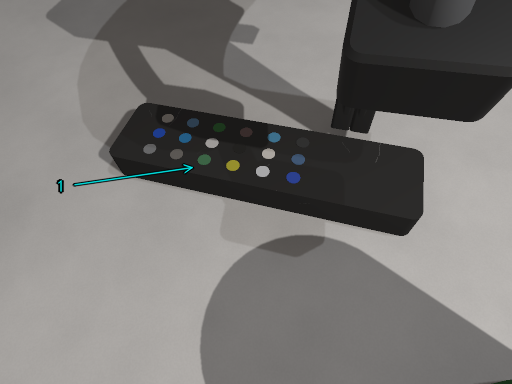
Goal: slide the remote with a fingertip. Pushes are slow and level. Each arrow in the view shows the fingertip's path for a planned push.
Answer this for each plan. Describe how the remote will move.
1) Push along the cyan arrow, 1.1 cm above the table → It slides, and turns clockwise by about 10° (seen from above).
